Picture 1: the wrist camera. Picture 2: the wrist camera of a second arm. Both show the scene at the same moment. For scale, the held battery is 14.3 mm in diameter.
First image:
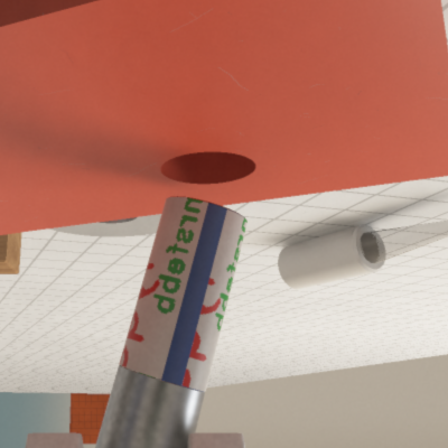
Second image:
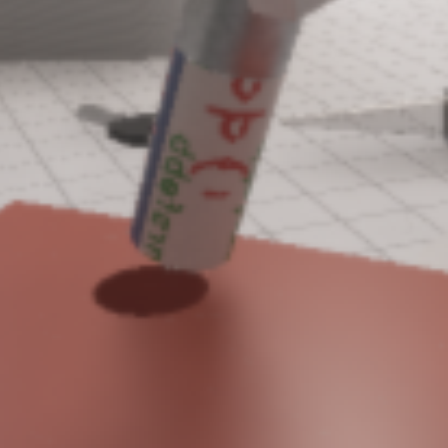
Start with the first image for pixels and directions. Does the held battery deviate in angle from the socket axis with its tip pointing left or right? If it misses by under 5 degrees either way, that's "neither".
right

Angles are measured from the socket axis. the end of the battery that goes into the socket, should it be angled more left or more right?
left
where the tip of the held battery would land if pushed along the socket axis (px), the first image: (205, 179)
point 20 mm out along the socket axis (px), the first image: (213, 290)

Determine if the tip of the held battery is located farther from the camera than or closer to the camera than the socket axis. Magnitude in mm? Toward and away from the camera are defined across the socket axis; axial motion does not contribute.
farther, 5.3 mm

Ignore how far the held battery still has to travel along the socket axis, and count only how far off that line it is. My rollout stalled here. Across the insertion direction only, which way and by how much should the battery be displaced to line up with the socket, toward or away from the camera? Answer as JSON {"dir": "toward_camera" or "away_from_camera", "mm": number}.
{"dir": "toward_camera", "mm": 5.3}
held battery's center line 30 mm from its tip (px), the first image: (158, 389)

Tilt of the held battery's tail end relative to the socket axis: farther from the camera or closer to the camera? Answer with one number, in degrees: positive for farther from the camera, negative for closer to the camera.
+5

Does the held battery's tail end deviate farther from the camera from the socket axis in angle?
yes
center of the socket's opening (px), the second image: (150, 289)
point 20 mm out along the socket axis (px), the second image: (142, 147)
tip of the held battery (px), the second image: (180, 242)
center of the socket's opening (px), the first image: (208, 168)
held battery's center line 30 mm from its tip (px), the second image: (235, 39)
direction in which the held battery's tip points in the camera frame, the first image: [0.28, -0.92, 0.27]
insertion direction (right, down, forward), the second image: [-0.04, 0.86, 0.51]
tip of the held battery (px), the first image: (206, 208)
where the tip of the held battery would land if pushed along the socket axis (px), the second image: (182, 277)

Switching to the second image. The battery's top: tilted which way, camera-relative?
Toward the camera.

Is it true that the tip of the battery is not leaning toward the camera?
Yes
